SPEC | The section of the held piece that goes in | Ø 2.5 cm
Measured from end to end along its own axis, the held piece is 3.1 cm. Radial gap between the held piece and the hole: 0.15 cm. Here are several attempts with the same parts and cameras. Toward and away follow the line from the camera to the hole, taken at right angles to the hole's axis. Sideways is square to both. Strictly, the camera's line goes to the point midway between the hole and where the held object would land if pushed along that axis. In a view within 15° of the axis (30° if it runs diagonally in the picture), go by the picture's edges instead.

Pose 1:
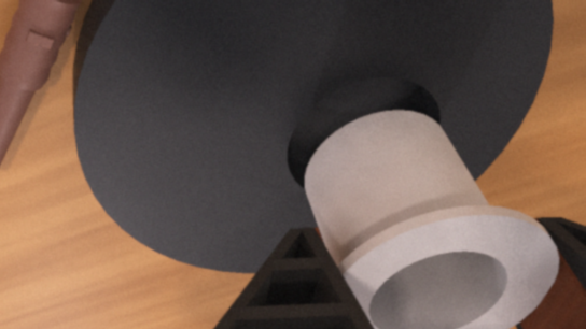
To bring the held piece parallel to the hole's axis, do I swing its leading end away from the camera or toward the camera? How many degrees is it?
0 degrees
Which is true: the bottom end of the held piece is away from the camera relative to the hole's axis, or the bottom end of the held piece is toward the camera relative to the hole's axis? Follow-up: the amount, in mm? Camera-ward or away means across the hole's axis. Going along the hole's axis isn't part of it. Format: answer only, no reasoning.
0.0 mm
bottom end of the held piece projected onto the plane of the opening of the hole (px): (362, 142)

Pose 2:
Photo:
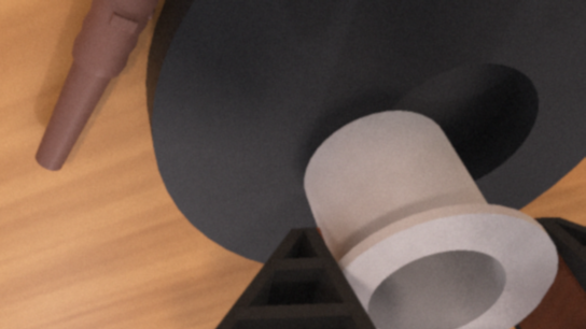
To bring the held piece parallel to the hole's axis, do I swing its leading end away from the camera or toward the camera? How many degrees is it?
toward, 1 degree
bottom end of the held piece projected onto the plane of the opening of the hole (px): (369, 159)

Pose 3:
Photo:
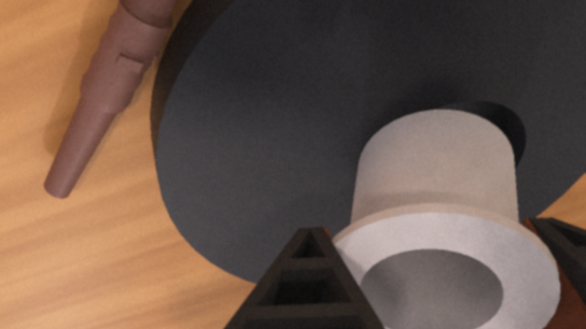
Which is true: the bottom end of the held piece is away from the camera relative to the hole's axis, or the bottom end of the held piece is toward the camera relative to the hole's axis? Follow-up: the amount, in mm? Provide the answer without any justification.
toward, 5.6 mm
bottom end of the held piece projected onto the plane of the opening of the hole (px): (423, 152)

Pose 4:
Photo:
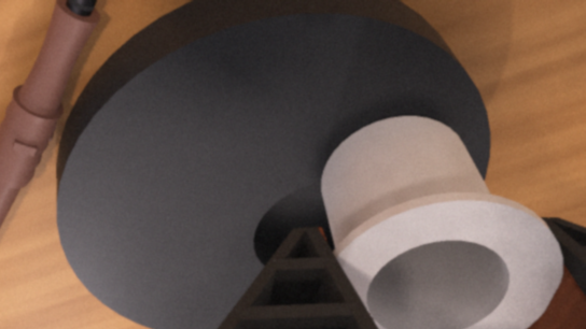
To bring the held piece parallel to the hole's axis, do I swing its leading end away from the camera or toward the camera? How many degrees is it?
toward, 9 degrees
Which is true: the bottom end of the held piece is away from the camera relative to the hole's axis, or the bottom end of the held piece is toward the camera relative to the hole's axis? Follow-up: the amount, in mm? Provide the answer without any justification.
toward, 11.3 mm
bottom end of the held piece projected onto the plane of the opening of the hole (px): (385, 162)

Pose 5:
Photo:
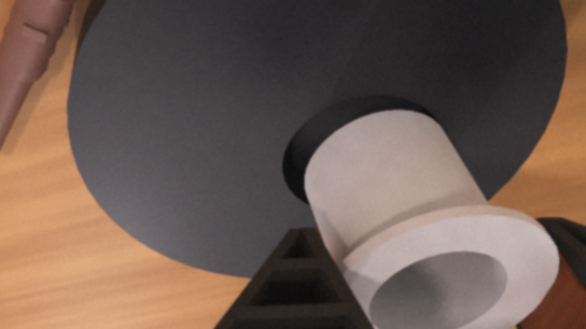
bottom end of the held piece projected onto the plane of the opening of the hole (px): (372, 158)

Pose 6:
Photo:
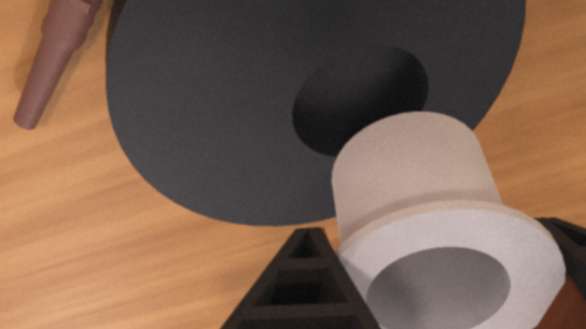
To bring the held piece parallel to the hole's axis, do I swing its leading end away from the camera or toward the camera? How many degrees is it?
toward, 5 degrees
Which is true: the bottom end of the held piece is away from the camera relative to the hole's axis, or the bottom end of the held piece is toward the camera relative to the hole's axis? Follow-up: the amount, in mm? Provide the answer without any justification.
toward, 4.5 mm
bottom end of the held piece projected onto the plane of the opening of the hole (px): (364, 83)

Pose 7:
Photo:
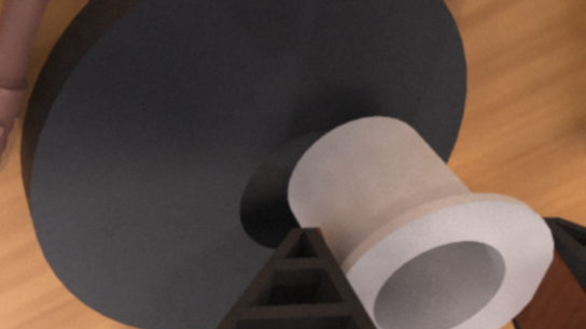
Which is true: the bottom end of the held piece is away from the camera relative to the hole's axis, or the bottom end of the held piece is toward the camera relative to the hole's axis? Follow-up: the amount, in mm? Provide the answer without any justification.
toward, 1.9 mm
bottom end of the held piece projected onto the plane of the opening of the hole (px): (340, 160)
